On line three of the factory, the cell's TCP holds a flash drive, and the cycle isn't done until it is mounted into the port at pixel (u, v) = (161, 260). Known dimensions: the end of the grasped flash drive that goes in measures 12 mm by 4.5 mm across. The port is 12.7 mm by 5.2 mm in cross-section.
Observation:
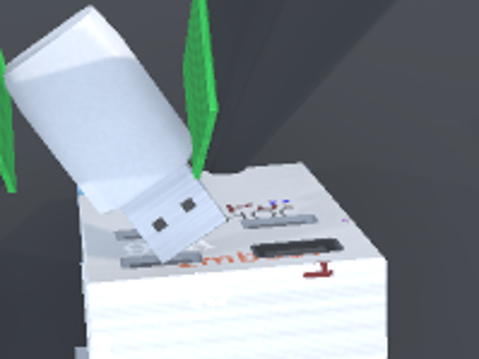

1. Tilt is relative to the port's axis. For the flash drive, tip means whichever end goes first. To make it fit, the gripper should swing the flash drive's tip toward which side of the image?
Left
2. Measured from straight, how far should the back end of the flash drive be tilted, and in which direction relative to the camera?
5°, away from the camera
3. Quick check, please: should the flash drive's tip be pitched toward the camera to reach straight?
Yes
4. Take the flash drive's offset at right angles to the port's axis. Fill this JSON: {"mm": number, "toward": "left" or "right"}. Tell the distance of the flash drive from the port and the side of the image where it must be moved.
{"mm": 5.2, "toward": "left"}
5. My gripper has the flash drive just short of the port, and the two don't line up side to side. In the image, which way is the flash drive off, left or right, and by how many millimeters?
Right, 5.2 mm
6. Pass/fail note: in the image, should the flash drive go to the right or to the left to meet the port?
To the left
